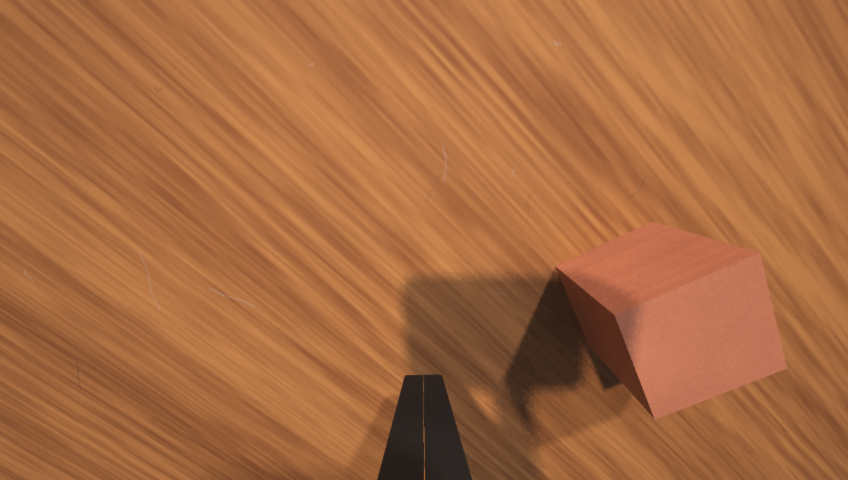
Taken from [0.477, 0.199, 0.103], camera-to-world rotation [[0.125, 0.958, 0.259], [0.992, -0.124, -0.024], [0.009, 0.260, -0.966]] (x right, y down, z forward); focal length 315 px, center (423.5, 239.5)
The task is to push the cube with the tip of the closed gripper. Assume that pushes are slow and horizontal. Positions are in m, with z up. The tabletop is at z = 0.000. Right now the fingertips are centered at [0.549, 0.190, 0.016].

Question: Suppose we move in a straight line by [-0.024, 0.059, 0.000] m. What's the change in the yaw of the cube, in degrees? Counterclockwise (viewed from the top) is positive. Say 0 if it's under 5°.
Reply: -27
